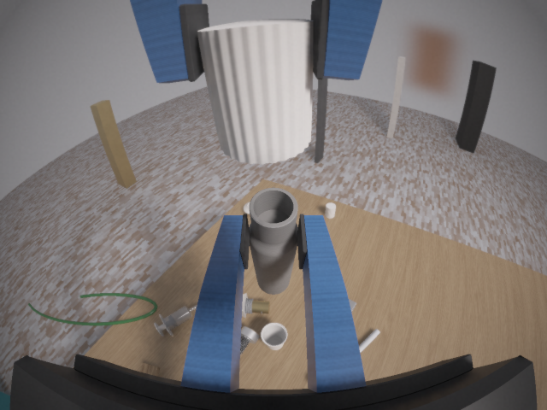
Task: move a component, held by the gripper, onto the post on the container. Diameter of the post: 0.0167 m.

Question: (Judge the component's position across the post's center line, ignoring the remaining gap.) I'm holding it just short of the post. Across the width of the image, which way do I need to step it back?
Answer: To the right.
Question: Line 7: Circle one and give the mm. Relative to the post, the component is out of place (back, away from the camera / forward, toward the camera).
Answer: Back, away from the camera, 1.6 mm
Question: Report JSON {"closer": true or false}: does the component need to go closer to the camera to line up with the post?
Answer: {"closer": true}
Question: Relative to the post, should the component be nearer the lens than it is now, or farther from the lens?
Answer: Nearer
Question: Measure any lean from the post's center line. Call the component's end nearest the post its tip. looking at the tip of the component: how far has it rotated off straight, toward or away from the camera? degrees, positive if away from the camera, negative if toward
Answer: -7°
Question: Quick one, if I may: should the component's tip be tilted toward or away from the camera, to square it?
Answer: Away
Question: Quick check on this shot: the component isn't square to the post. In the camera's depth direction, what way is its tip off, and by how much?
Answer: Toward the camera, 7°
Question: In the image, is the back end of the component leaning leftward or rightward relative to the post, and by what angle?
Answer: Leftward, 3°
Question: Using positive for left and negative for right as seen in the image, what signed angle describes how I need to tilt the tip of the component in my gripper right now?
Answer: 3°
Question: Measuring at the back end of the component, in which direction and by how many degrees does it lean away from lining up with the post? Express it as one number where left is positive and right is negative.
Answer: +3°
